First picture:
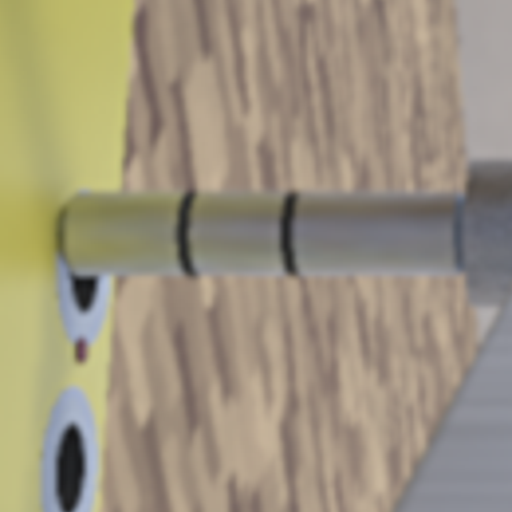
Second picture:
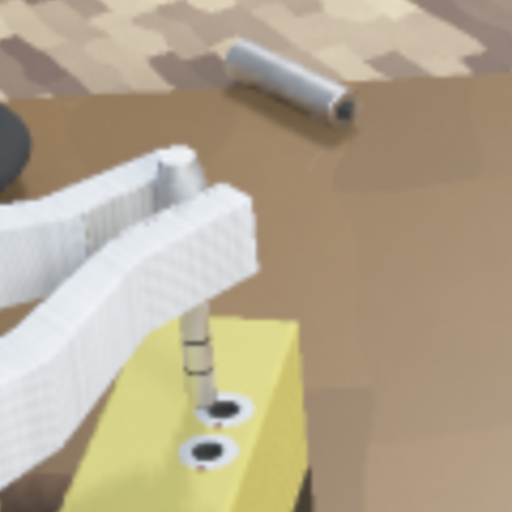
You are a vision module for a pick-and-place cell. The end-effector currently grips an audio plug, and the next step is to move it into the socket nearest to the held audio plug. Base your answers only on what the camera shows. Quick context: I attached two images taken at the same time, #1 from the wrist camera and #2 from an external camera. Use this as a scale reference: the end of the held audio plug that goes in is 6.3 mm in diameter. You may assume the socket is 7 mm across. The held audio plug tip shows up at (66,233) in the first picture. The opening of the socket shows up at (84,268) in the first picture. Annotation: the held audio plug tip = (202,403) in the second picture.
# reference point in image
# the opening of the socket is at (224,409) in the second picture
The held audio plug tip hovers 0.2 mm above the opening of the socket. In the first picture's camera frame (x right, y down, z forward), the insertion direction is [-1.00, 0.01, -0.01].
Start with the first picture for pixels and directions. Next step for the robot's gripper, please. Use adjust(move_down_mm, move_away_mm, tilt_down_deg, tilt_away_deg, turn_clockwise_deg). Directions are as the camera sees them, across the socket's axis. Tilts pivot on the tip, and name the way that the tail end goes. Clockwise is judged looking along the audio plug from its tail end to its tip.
adjust(2.7, 4.5, 0, 0, 0)
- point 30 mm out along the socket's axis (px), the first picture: (476,266)
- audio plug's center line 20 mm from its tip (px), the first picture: (336,233)
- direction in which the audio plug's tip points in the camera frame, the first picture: [-1.00, 0.00, 0.00]
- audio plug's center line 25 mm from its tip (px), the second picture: (192,303)
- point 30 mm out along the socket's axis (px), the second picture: (213,288)
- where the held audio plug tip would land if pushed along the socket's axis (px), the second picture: (203,403)
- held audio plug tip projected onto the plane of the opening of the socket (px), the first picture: (64,233)
